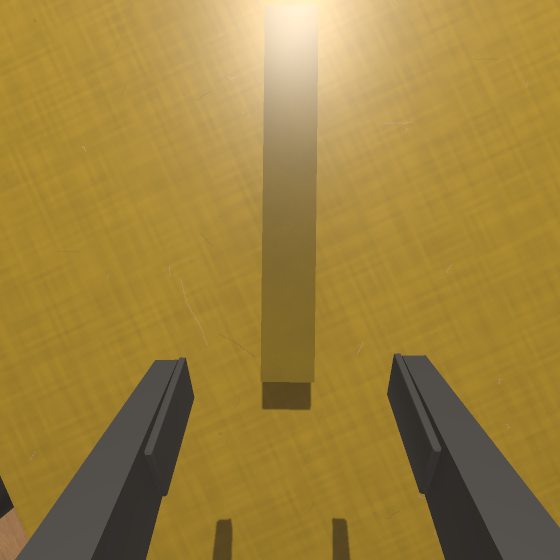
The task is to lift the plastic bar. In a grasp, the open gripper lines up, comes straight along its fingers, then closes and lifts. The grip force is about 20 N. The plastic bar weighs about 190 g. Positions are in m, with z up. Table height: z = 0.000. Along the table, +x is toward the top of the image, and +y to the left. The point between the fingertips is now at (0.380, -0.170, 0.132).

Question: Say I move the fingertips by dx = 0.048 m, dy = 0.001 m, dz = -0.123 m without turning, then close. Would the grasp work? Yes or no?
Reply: Yes

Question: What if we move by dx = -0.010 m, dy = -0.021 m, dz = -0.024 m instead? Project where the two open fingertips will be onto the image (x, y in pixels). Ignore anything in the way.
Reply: (263, 387) and (427, 384)

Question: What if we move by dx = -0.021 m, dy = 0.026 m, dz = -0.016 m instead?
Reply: (131, 423) and (304, 420)

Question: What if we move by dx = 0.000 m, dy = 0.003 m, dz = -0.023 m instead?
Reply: (200, 360) and (365, 357)

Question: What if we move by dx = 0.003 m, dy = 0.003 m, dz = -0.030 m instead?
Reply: (204, 349) and (360, 346)
